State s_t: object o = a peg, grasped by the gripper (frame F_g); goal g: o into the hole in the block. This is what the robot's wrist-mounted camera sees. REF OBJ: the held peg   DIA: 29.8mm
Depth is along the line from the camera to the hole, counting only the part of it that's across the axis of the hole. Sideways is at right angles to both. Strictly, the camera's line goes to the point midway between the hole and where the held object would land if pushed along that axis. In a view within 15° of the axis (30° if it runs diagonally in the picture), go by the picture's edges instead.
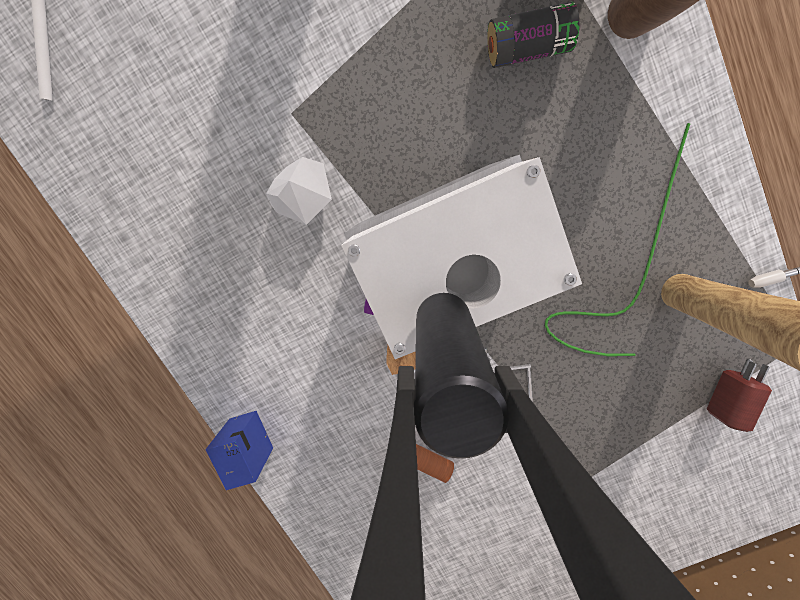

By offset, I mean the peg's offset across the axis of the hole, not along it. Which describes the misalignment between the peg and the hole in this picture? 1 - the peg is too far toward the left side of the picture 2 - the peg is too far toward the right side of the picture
1

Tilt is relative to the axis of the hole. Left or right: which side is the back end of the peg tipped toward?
Left

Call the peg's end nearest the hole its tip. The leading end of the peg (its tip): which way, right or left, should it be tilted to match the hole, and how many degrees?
Left, 2°

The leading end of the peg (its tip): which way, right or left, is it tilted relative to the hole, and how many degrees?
Right, 2°

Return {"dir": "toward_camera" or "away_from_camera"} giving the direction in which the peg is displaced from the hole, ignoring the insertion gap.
{"dir": "away_from_camera"}
